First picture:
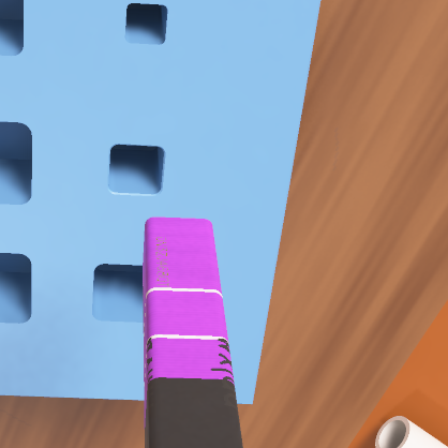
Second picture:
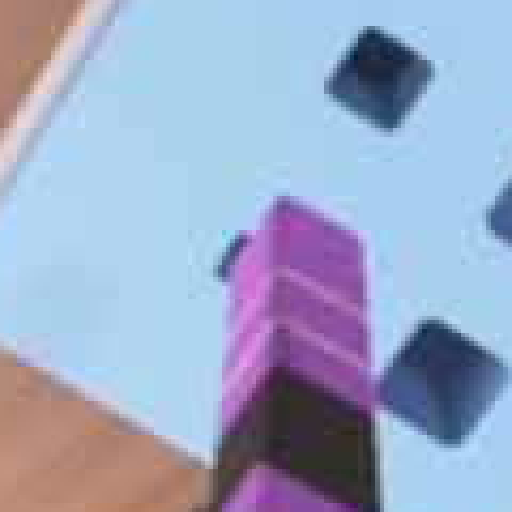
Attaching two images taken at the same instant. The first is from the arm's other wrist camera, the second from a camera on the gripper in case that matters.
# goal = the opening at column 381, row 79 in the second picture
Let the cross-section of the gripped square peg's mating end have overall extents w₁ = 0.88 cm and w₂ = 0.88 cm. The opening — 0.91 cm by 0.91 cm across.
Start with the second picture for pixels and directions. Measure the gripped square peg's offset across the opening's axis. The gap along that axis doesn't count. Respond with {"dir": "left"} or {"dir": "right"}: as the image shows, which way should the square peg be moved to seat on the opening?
{"dir": "right"}
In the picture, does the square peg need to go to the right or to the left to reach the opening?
It needs to go to the right.
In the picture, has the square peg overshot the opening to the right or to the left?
It has overshot to the left.
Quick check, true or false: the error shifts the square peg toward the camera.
False
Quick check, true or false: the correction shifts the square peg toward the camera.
True
